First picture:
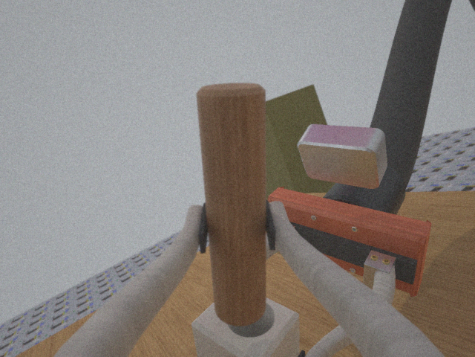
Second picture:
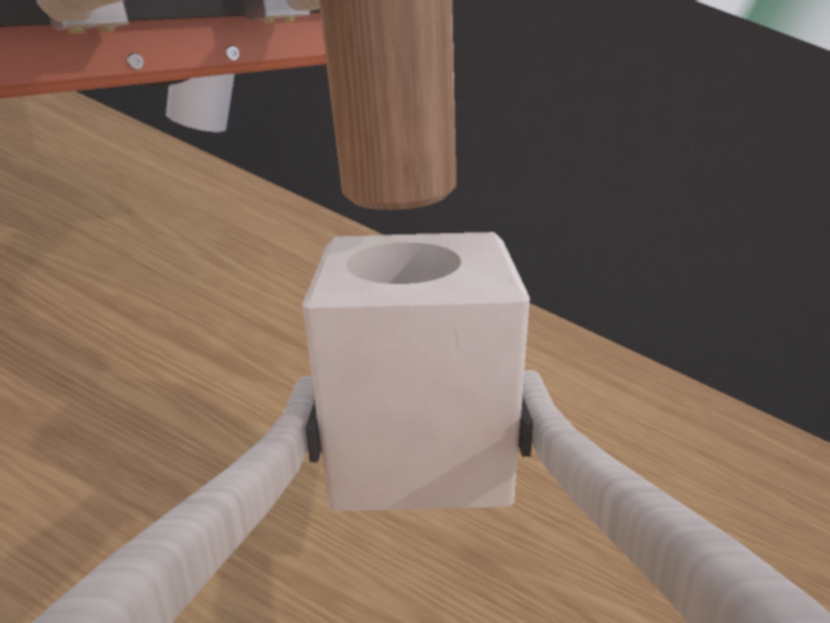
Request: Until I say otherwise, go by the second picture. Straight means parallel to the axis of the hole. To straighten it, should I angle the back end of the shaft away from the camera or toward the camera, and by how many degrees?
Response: Away from the camera, 2 degrees
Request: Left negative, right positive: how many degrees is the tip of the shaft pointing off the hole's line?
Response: 2°
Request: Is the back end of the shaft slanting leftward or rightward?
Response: It slants leftward.
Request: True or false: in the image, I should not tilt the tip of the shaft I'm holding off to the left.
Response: False
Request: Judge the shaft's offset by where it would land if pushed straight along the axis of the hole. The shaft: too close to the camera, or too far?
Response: Too far
